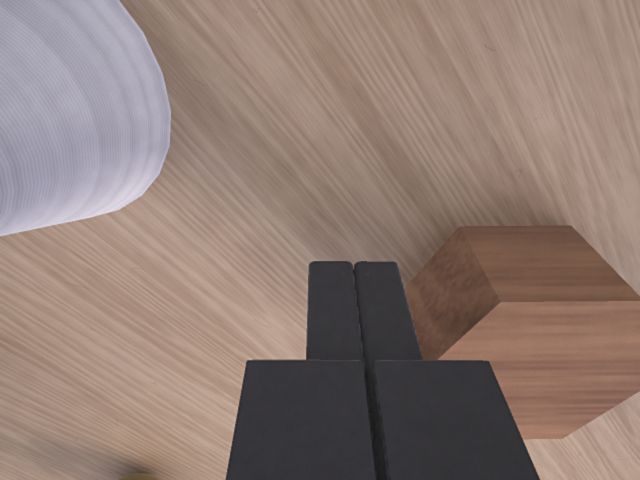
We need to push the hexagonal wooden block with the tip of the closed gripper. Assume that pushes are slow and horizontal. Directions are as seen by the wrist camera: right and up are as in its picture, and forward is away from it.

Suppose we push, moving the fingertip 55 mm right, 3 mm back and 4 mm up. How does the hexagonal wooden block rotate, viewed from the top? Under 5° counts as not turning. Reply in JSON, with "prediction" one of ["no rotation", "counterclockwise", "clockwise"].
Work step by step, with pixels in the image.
The push goes from (351, 284) to (552, 270).
In the image, it goes mostly right.
The center of mass is at (512, 334). Projected to the push's height, it's at (517, 344).
The push's line passes above the center of mass.
Pushing right, above the center of mass, turns it clockwise.
Answer: {"prediction": "clockwise"}

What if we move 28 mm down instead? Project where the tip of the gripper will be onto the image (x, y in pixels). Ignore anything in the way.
(351, 383)

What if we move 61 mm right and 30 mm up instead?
(568, 178)

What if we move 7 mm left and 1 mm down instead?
(327, 287)
